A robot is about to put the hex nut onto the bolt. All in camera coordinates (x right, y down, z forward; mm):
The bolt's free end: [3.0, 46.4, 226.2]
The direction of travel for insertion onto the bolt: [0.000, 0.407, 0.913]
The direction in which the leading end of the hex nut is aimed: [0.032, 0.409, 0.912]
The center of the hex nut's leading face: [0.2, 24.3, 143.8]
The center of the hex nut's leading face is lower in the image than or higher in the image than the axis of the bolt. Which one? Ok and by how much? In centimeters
lower, 1.34 cm
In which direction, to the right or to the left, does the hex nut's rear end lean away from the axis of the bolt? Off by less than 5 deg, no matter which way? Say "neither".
neither
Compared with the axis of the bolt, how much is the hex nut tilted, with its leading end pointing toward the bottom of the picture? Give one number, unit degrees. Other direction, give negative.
0
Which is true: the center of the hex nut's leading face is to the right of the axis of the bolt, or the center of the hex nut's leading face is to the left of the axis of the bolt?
left
